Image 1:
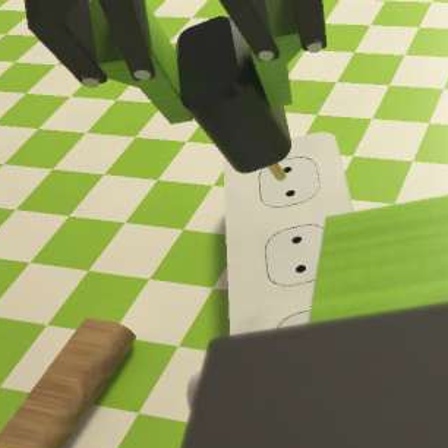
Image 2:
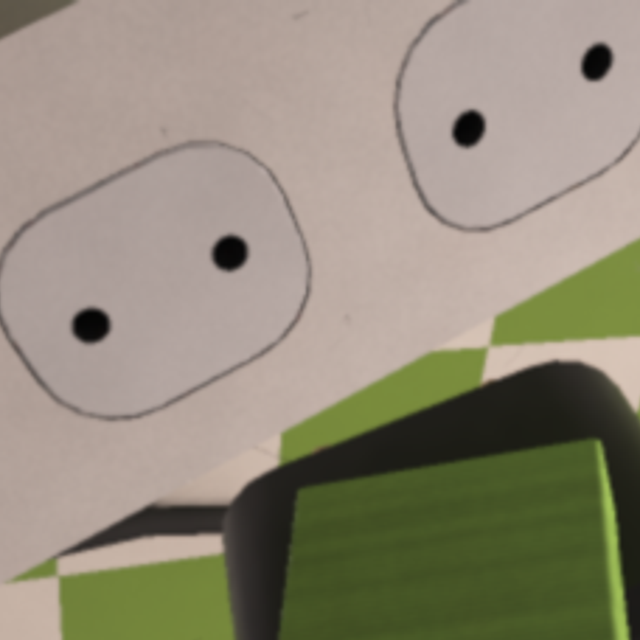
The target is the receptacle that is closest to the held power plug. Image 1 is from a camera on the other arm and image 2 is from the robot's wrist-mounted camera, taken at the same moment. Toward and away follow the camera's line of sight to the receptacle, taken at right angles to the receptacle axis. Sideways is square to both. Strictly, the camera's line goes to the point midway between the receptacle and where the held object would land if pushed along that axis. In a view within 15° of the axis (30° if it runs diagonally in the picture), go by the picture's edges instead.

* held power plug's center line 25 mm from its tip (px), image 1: (249, 117)
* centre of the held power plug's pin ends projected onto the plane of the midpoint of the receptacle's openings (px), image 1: (304, 230)
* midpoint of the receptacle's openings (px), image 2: (161, 289)
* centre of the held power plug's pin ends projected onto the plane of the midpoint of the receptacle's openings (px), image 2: (278, 261)
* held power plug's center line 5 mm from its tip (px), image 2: (417, 451)
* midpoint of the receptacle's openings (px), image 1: (298, 254)

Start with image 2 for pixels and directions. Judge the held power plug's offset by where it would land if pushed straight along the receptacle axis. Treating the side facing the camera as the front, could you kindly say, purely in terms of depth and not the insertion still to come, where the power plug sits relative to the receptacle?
Behind it

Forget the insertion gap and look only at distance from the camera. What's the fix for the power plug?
Move it toward the camera.

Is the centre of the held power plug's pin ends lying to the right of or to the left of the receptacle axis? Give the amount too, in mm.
13.8 mm right

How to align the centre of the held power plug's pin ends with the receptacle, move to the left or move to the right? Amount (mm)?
13.8 mm left
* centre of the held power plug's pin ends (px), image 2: (409, 428)
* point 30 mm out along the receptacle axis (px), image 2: (244, 418)

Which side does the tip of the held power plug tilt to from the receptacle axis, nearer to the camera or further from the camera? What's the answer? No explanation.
further
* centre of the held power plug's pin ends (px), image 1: (278, 160)

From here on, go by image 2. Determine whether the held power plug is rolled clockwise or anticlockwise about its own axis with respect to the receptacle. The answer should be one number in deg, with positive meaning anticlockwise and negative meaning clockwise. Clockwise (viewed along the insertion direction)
0

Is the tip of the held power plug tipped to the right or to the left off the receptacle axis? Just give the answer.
right

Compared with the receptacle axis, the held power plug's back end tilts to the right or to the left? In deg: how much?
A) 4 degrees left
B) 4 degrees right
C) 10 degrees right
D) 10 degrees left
D
